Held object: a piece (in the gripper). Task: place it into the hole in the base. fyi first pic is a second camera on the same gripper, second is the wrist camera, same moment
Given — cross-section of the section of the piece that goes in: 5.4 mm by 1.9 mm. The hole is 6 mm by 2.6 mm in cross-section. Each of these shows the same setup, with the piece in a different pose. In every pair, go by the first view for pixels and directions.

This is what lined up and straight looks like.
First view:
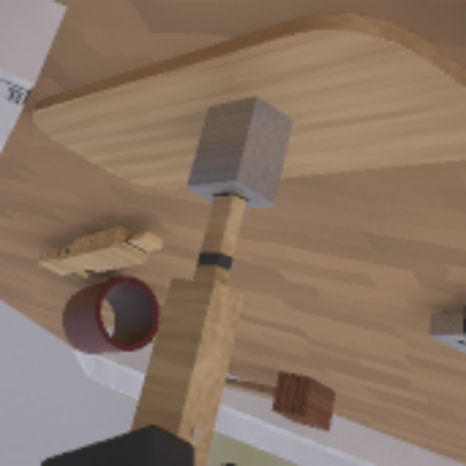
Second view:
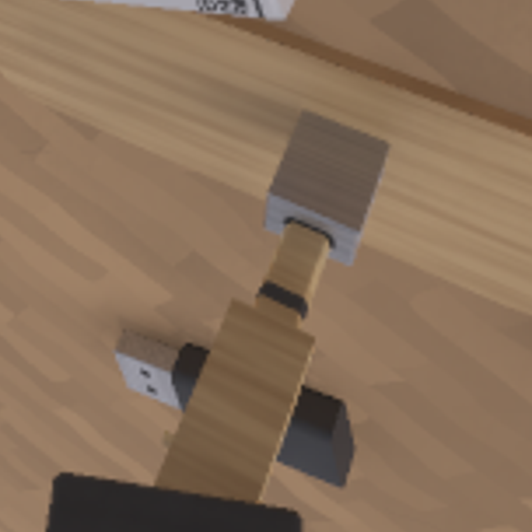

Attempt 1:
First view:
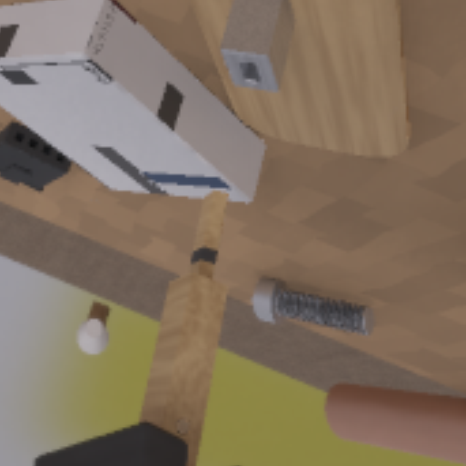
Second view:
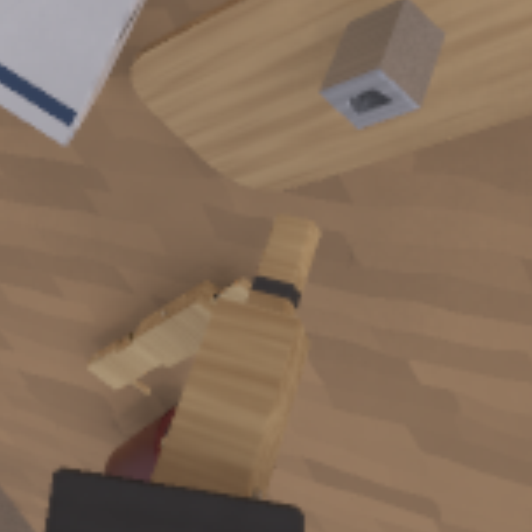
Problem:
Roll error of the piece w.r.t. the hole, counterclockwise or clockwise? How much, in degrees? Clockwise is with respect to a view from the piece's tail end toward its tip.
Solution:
Clockwise, 34°
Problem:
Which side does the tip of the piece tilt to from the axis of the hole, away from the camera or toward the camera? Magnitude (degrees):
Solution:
Away, 1°
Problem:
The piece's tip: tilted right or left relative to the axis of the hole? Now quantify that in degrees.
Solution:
Left, 3°
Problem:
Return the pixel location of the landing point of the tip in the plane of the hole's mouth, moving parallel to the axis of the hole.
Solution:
(245,81)

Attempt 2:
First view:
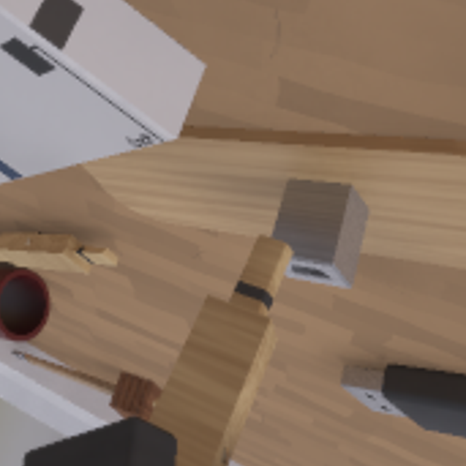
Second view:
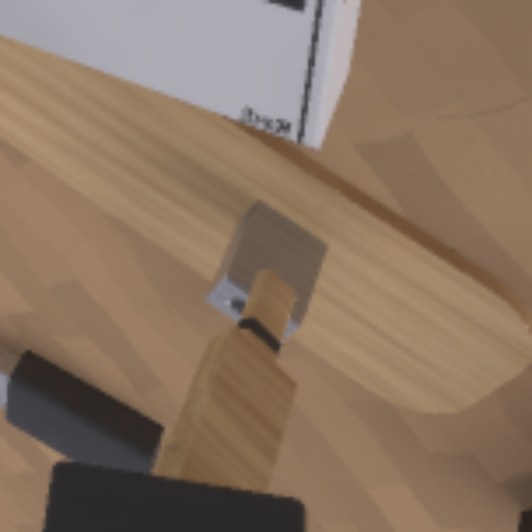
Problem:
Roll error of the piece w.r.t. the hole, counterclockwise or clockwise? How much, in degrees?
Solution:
Clockwise, 13°
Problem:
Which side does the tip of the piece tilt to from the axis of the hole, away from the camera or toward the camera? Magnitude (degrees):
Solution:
Away, 8°
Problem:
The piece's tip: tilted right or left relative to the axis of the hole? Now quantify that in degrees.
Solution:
Right, 6°
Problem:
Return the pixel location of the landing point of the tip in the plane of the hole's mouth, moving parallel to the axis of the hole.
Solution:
(275,236)

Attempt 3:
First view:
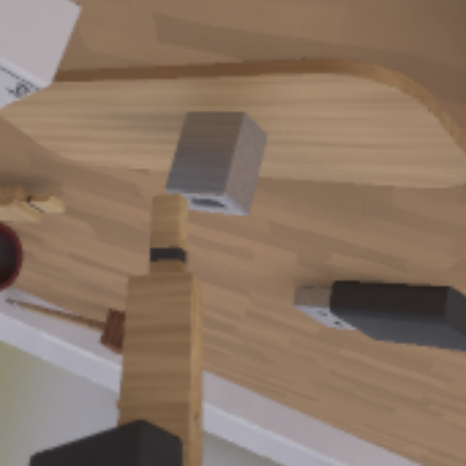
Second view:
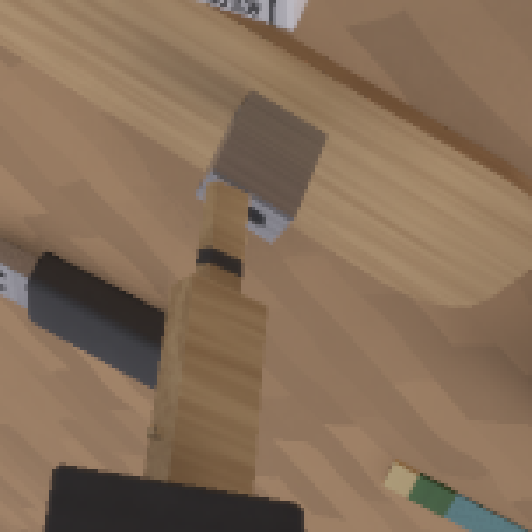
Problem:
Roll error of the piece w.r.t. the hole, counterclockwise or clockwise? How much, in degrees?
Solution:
Clockwise, 15°
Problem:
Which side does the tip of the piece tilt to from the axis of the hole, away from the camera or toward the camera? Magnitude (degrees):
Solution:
Away, 10°
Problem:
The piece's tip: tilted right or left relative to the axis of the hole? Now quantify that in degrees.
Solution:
Left, 13°
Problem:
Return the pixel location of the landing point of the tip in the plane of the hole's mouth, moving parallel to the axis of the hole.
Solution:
(171,186)

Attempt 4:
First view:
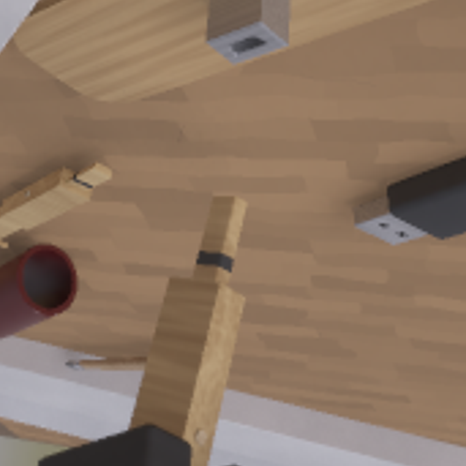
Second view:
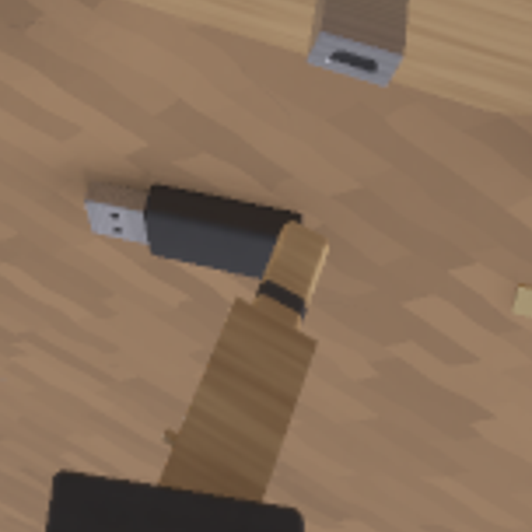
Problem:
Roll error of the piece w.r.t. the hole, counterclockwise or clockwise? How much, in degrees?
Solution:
Counterclockwise, 1°
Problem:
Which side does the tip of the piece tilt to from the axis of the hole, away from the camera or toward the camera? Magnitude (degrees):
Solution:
Toward, 6°
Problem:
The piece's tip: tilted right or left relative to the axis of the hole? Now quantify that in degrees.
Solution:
Right, 10°
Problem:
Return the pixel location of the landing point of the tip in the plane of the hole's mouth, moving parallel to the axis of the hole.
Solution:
(238,54)
